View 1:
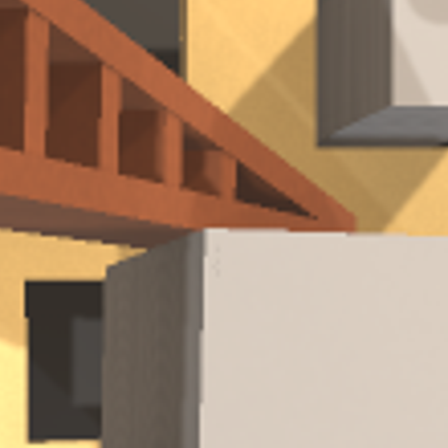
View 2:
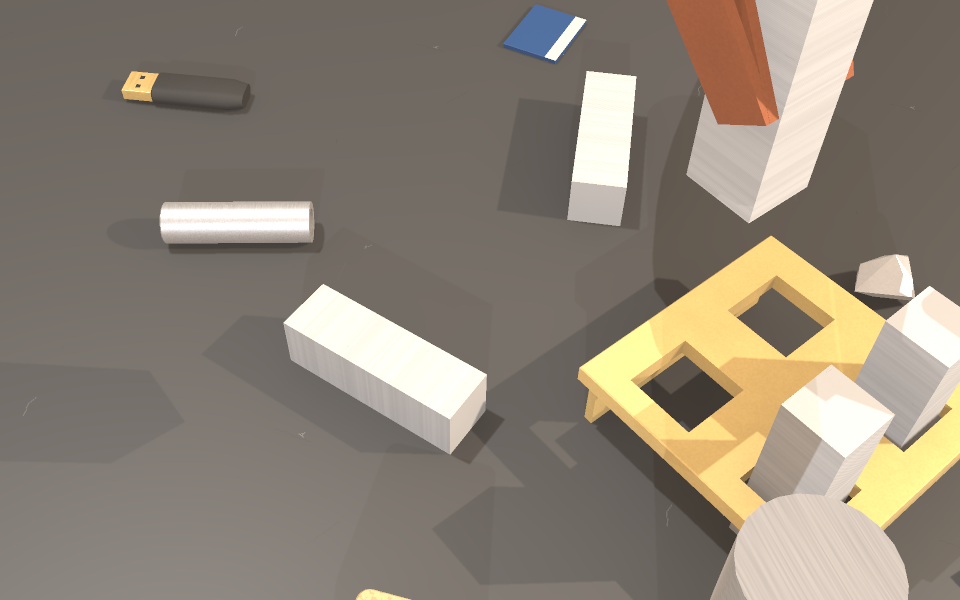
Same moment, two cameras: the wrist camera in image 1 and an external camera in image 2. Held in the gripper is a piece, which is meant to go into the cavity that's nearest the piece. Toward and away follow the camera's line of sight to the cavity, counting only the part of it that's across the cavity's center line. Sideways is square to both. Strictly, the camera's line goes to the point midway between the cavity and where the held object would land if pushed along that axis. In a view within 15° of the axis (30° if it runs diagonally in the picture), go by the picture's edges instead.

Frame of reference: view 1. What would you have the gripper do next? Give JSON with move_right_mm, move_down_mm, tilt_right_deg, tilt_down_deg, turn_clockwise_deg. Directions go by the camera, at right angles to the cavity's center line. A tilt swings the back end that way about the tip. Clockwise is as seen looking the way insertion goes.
{"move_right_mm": 0.0, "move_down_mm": -0.2, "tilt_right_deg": 0, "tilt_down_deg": 0, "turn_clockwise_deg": -2}
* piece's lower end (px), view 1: [196, 364]
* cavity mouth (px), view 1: [106, 361]
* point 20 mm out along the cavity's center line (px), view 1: [124, 361]
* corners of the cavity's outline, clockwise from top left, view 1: [25, 279], [187, 279], [187, 441], [26, 443]
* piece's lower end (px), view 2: [746, 180]
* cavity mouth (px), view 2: [686, 384]
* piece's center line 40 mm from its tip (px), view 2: [790, 29]
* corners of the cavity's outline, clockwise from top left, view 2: [630, 379], [685, 340], [743, 390], [688, 432]
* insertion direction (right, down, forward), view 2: [-0.02, 0.64, 0.77]
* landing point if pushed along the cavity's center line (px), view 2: [686, 385]
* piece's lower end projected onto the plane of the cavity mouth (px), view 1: [106, 362]
